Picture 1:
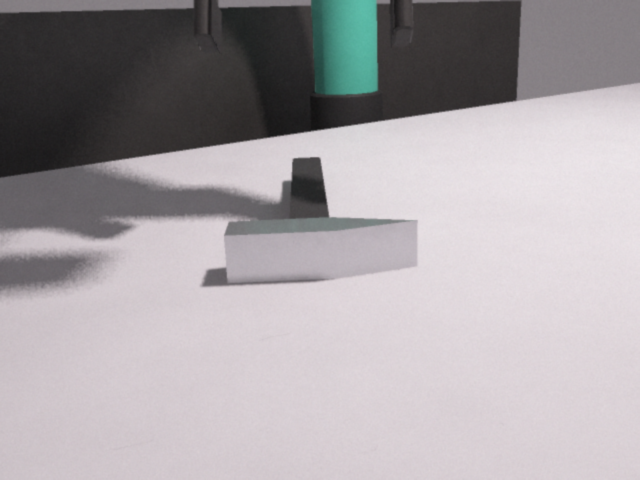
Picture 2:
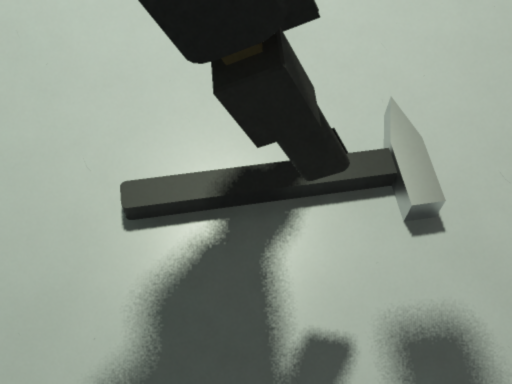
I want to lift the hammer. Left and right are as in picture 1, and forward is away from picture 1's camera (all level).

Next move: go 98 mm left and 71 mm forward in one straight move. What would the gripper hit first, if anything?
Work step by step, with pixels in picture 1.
Path of the gripper's tip: [303, 41] to [141, 44]
Height above the table: 95 mm to 95 mm
Nothing is in the way.
Answer: Nothing
